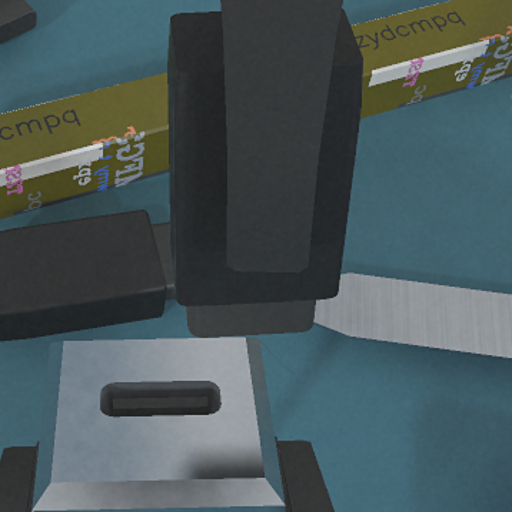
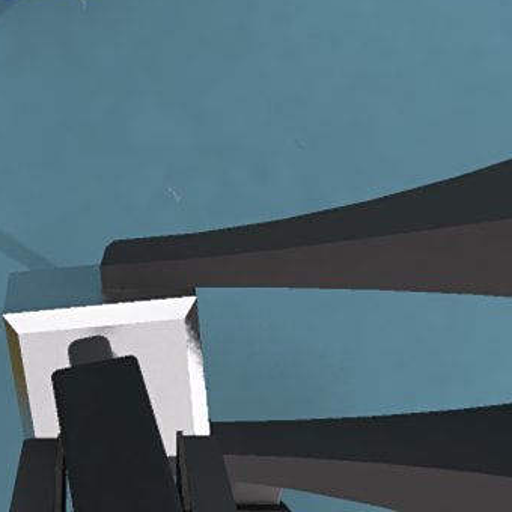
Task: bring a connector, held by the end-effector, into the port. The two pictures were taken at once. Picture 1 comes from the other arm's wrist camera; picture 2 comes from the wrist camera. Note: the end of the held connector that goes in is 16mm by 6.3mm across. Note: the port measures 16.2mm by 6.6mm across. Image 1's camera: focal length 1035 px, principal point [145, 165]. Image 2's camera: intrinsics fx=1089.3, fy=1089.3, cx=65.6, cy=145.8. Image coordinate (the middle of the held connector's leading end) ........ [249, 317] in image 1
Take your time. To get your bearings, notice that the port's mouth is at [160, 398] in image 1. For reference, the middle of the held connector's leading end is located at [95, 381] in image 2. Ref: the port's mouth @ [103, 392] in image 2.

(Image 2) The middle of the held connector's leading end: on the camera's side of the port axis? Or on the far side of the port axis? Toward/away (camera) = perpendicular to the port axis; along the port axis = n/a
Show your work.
Image 2: tip at [95, 381], port at [103, 392]
Image 1: tip at [249, 317], port at [160, 398]
Let g be the gap along the axis, d the offset away from image 2's camera, and s the offset to the right in image 2
s ≈ -1.2 mm
In image 2 it looks -1.5 mm out along the axis: 0.58 g + 0.81 d = -1.5
In image 1 it looks 11.6 mm across the axis (right is positive): -0.99 d - 0.11 s = 11.6
Solving: g = 13.6 mm, d = -11.6 mm
So: camera's side
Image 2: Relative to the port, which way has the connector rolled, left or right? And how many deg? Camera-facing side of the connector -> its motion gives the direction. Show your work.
Across its tip, its midline runs from [74, 386] to [116, 377]
Matched to the port, that would run from [73, 385] to [116, 378]
So it's rolled about 2° left
So: 2° left
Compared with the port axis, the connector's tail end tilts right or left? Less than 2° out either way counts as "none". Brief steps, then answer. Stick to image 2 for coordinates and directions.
Tip at [95, 381]
20 mm back along its center line: [115, 470]
If it were straight, that would be at [94, 471]
The difference has a component of 20.8 px right
At about 7.69 px/mm, that's 20.8 / 7.69 = 2.7 mm
Its tail end leans asin(2.7 / 20) = 8° that way, so its tip points left
So: right
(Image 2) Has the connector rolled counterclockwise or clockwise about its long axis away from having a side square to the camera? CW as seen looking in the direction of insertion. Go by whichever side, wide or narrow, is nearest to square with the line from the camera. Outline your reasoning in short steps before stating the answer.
Across its tip, its midline runs from [74, 386] to [116, 377]
Square to the camera, that would run from [74, 386] to [116, 376]
So it's rolled about 2° clockwise
So: clockwise
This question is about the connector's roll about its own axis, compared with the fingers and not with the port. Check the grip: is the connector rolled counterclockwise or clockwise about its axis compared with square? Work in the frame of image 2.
counterclockwise
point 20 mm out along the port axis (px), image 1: [157, 279]
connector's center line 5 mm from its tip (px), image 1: [250, 290]
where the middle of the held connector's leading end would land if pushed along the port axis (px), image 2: [95, 331]
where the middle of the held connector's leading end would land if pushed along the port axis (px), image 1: [246, 396]
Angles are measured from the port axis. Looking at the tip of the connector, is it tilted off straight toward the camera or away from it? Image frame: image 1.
Away
